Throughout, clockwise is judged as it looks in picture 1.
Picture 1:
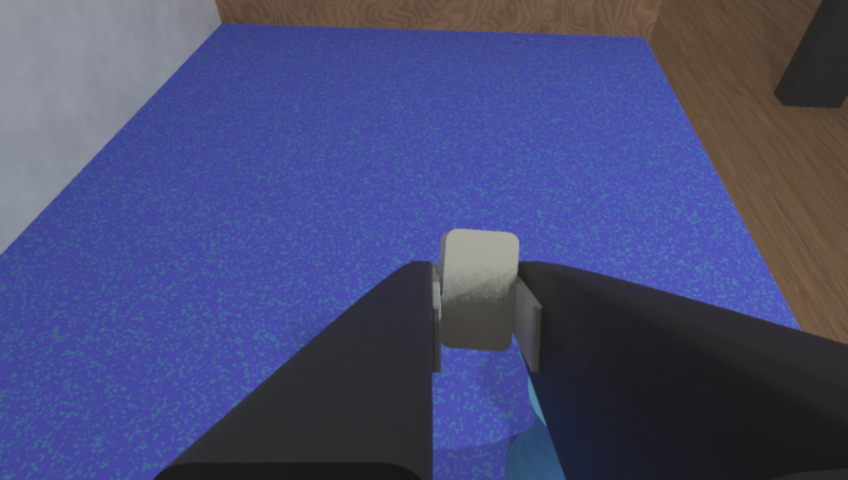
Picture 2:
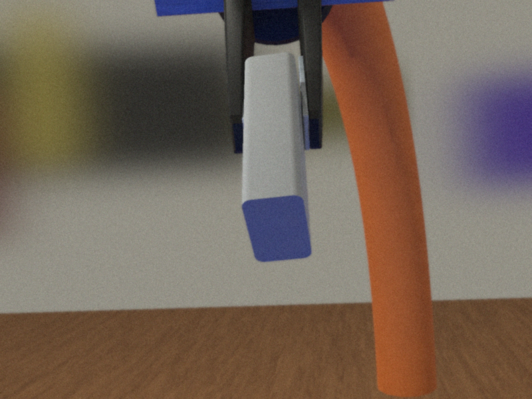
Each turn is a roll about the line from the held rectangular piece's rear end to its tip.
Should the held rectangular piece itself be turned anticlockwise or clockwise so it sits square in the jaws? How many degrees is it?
Anticlockwise, 4°
